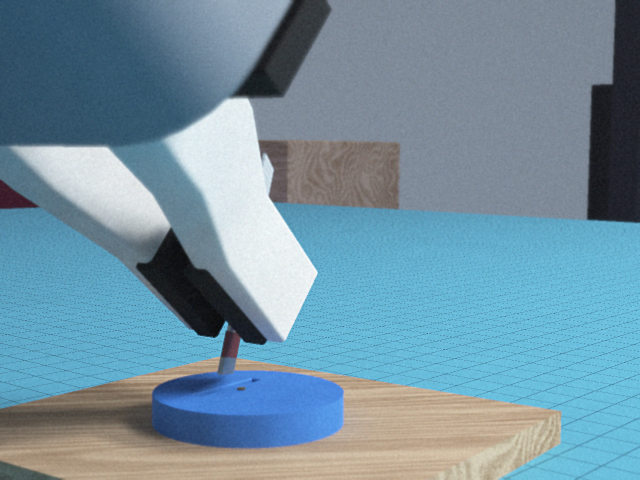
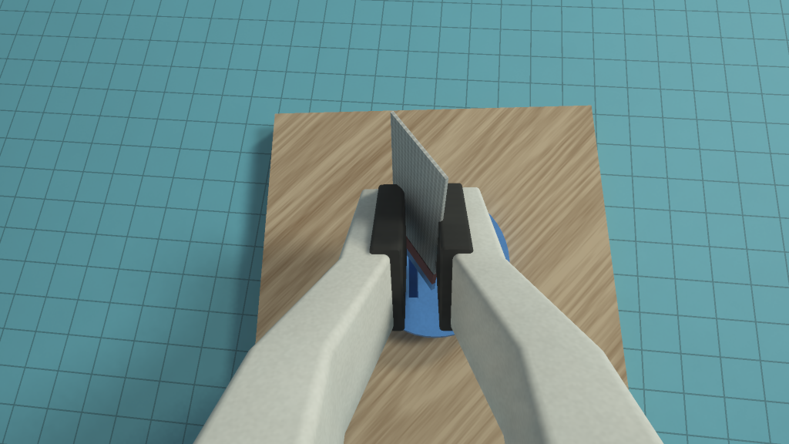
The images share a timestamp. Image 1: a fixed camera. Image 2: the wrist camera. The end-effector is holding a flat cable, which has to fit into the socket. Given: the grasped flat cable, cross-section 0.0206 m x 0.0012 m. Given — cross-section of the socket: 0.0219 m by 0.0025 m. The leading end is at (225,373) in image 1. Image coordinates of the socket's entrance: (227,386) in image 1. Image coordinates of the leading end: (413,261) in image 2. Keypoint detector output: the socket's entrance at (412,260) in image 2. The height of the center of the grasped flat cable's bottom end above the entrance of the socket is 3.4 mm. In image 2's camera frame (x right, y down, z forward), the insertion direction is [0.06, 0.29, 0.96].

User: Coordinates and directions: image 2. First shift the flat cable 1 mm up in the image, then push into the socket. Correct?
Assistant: Not yet. Swing the flat cable's top 2.1° left and 15.1° down in the image, pivoting on its leading end. Twist it 31.6° clockwise, as seen from its top. Then make that move, and slide it straight in.
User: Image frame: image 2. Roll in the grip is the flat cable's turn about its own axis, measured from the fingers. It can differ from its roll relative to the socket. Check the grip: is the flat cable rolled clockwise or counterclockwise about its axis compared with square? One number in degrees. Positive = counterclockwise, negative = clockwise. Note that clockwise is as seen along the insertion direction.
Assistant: 31.9
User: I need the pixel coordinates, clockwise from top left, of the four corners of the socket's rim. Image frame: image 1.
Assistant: (191,394), (252,378), (260,379), (200,396)
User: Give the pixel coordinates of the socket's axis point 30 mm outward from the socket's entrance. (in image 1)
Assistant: (227,261)
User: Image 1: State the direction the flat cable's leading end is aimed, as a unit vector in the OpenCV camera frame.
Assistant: [-0.19, 0.98, -0.11]
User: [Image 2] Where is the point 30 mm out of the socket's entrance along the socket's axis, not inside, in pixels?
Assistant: (410,234)
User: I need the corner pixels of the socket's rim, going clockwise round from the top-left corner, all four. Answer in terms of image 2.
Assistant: (408,225), (416,225), (417,297), (408,297)
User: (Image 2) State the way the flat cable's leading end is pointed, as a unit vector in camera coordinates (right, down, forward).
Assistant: [0.02, 0.53, 0.85]
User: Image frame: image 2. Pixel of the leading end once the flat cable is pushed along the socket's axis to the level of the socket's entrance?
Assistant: (413,264)
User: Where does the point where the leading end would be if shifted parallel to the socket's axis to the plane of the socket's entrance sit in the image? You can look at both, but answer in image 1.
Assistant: (225,388)
